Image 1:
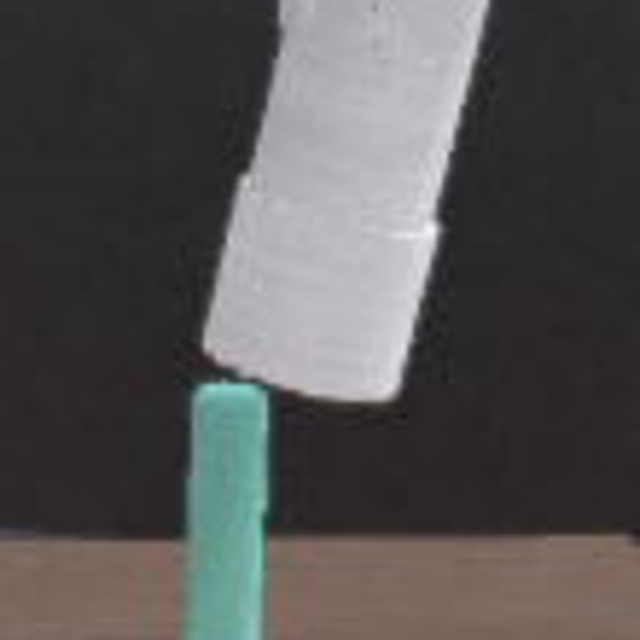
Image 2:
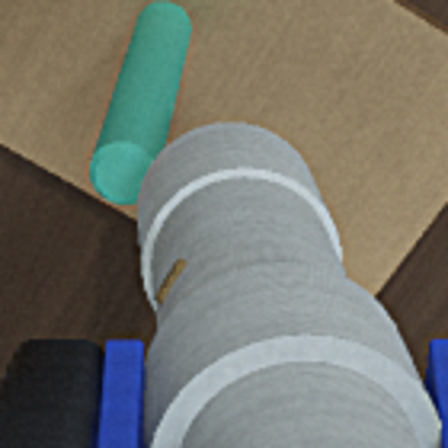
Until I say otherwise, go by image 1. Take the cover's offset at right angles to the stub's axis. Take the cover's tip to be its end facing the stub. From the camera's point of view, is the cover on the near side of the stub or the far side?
The near side.
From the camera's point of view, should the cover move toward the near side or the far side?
Toward the far side.
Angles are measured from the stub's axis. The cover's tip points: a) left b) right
a
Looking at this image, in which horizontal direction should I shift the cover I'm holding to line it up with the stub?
To the left.
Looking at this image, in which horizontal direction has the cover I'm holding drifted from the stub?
To the right.
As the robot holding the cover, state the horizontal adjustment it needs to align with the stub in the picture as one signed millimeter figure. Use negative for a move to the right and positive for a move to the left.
+5.7 mm
